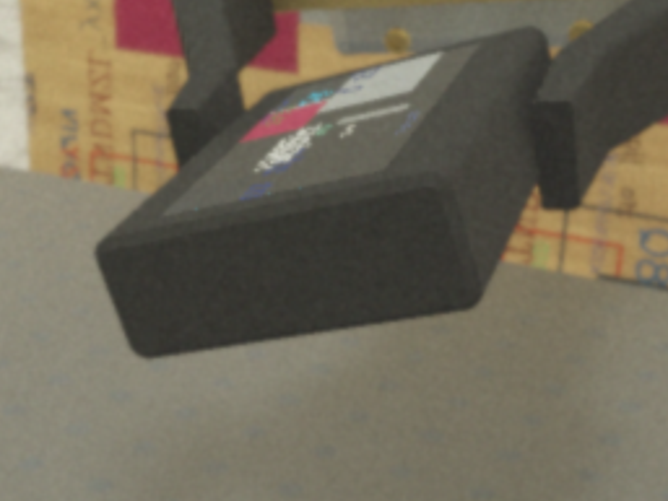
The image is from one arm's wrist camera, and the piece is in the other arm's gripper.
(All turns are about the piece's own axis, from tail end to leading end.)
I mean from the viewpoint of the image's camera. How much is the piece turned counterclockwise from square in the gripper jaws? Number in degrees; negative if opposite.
11
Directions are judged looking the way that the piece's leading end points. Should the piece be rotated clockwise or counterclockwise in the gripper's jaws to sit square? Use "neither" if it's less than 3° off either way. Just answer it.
Counterclockwise
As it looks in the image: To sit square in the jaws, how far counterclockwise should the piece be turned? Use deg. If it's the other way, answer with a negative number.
-11
